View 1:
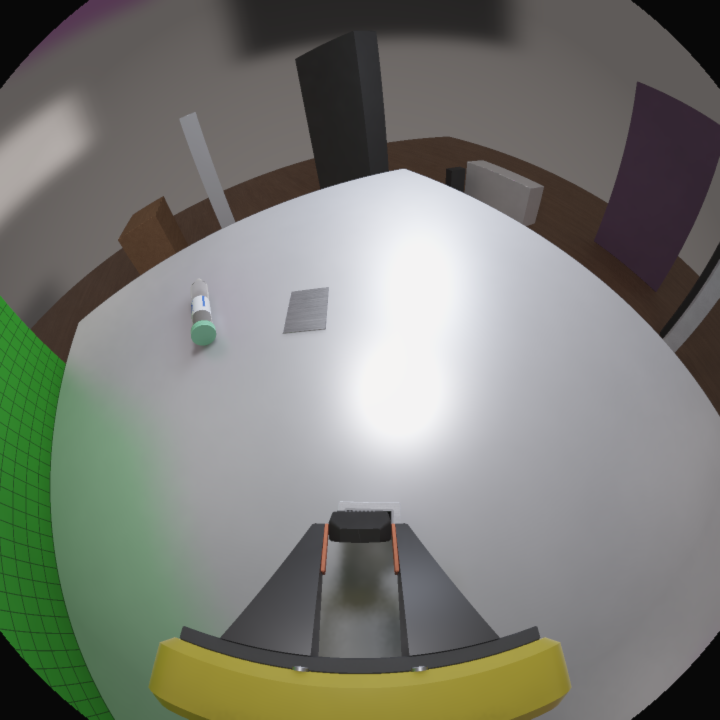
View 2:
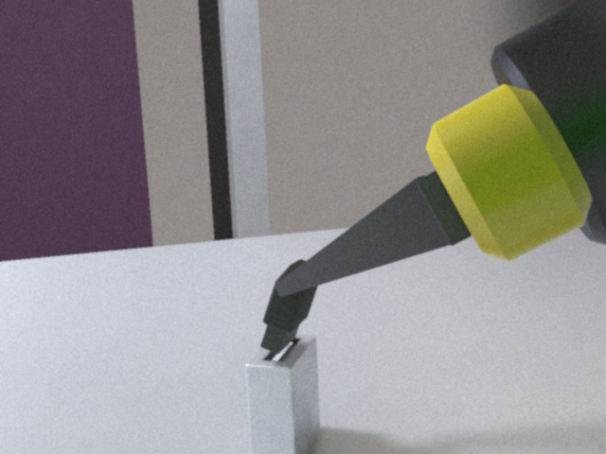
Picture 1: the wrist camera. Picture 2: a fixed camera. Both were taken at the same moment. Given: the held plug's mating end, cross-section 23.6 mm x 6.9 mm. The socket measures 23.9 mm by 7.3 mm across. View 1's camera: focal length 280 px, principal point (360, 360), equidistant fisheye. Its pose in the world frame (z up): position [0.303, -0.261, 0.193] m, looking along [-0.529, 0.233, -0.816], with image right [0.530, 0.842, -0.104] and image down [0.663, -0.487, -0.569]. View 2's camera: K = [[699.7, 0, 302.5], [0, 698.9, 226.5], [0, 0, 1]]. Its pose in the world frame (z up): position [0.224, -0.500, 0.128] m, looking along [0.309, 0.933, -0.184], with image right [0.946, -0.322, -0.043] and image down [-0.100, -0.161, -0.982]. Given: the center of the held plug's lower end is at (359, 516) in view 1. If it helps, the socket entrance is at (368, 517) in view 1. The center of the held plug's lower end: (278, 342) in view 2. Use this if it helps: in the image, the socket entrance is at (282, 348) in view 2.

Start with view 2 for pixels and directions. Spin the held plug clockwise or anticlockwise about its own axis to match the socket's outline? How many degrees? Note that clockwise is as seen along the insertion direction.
Clockwise, 2°

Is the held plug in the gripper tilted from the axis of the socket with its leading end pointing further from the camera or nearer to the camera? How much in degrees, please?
0°

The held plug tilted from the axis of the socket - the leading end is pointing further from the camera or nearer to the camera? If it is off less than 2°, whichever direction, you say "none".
none

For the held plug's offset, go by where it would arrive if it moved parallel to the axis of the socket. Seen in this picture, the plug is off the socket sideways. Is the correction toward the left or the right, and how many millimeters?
Toward the right, 1.5 mm

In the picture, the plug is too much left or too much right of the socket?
Too much left

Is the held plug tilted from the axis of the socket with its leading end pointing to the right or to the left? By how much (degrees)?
Left, 20°

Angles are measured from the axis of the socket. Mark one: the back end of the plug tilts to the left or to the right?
right

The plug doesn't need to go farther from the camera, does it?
Yes, it does.

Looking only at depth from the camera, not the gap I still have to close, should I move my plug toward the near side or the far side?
Toward the far side.
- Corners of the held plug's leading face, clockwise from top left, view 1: (337, 510), (382, 510), (382, 522), (337, 522)
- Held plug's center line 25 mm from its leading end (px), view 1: (359, 532)
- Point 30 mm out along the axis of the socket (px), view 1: (363, 514)
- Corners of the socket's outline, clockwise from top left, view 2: (283, 337), (301, 338), (282, 361), (262, 360)
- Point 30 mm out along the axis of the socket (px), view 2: (278, 268)
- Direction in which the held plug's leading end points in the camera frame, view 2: [-0.31, 0.94, 0.16]
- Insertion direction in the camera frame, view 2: [0.04, 0.98, 0.18]
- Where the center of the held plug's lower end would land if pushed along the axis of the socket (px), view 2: (278, 353)
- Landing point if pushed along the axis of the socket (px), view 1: (360, 516)
